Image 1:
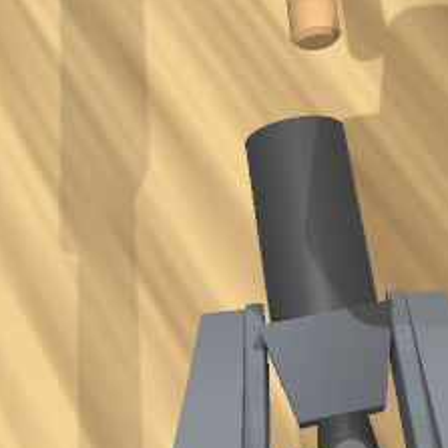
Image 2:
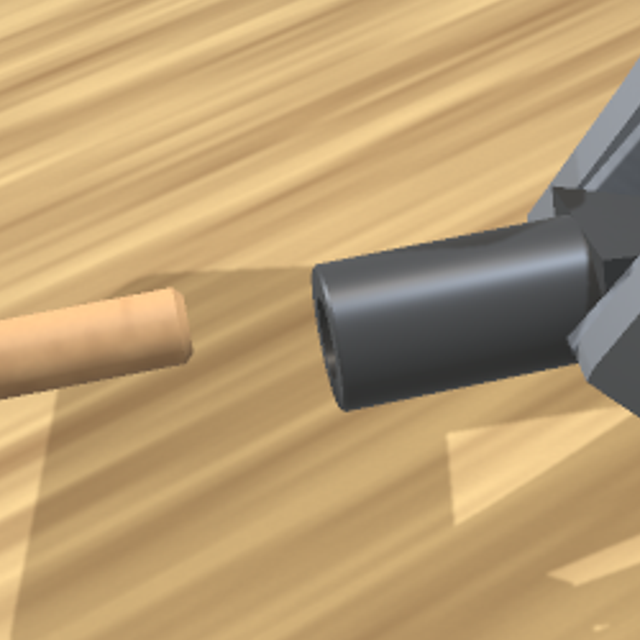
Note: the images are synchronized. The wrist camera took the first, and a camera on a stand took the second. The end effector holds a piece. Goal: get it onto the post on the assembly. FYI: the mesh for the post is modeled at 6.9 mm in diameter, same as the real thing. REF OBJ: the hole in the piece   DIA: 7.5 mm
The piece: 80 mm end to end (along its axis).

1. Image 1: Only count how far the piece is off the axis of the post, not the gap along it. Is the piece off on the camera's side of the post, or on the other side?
the other side
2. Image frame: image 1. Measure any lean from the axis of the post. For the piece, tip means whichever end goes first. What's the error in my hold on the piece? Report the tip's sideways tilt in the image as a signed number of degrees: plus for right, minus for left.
-3°
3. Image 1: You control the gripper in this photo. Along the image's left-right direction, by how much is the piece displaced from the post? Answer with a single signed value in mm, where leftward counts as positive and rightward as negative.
+4 mm
